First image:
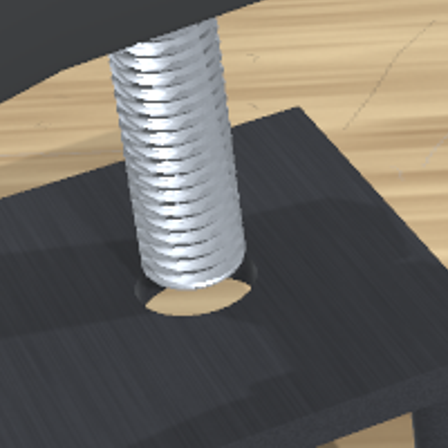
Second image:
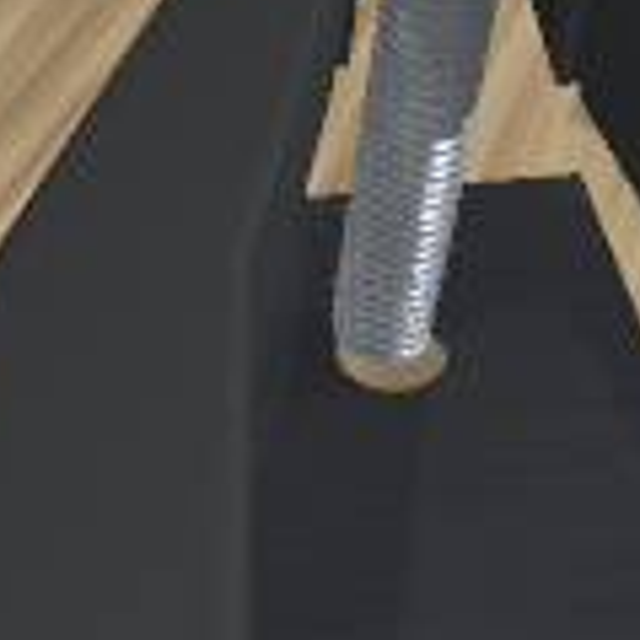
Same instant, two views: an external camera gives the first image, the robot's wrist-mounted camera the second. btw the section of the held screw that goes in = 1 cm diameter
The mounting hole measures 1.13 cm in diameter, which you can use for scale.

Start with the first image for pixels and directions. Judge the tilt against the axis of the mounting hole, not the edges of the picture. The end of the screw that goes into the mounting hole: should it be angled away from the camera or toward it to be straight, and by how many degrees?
Toward the camera, 9°

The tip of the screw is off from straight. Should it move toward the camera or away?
toward

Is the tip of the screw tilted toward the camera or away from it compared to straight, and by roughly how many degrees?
Away from the camera, 9°

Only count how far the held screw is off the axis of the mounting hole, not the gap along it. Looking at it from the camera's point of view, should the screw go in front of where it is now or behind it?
front

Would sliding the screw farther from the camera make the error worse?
Yes
